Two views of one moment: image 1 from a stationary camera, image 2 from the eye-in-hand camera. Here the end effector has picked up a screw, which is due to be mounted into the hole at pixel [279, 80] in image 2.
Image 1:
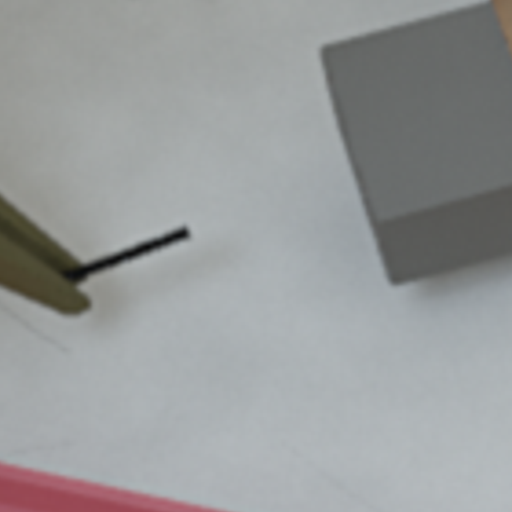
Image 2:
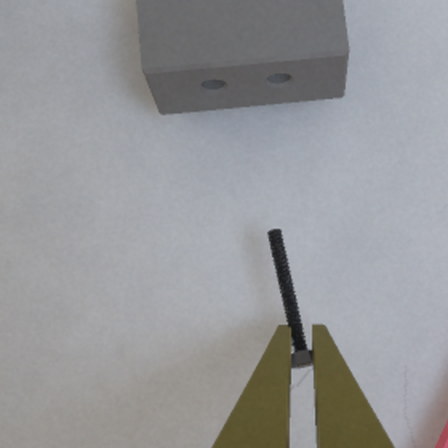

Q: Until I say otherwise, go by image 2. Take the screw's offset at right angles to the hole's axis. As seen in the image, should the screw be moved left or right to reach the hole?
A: Right
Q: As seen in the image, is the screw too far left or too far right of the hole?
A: Too far left
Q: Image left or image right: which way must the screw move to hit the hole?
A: Image right
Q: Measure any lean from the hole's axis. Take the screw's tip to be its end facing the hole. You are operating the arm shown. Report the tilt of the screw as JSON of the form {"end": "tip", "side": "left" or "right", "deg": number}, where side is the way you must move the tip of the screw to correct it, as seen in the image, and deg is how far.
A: {"end": "tip", "side": "right", "deg": 6.2}
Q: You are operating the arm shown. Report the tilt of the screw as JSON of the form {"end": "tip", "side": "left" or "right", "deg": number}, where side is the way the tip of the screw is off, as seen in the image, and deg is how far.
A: {"end": "tip", "side": "left", "deg": 6.2}
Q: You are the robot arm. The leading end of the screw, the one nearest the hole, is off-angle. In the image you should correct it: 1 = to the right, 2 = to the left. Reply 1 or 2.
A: 1
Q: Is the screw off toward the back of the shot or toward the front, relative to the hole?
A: Toward the back
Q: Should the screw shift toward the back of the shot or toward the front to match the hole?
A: Toward the front
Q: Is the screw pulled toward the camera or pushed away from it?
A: pushed
